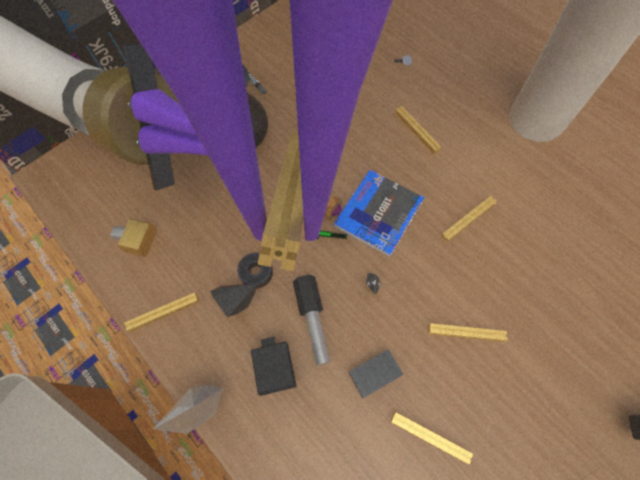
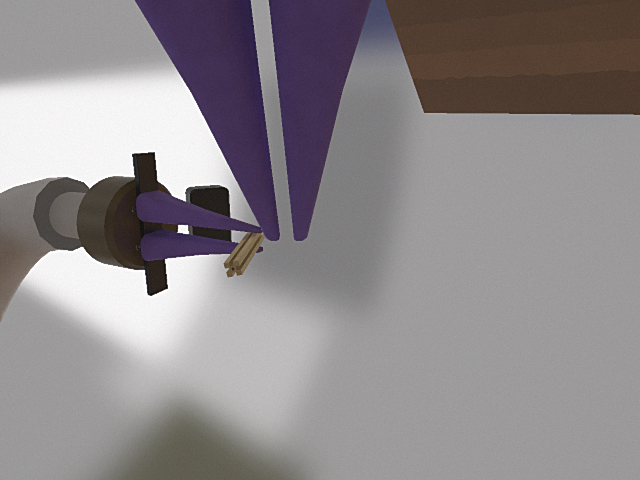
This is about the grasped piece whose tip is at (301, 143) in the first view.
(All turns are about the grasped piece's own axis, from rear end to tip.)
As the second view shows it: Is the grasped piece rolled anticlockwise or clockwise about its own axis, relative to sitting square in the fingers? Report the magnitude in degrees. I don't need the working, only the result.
12° anticlockwise

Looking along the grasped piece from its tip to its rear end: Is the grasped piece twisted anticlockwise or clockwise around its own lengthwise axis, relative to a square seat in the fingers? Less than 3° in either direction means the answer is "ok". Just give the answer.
anticlockwise

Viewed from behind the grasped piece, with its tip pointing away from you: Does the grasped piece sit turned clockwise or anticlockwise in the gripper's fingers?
clockwise

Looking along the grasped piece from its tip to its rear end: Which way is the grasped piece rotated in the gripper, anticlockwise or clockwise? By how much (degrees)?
12° anticlockwise
